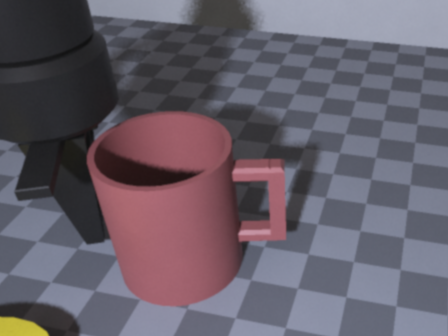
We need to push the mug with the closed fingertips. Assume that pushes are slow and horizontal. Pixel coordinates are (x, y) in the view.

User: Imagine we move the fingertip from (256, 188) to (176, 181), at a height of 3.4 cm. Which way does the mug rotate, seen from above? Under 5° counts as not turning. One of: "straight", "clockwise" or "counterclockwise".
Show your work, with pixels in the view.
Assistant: In the view, it goes mostly left.
The center of mass is at (185, 215).
The push's line passes above the center of mass.
Pushing left, above the center of mass, turns it counterclockwise.
Answer: counterclockwise
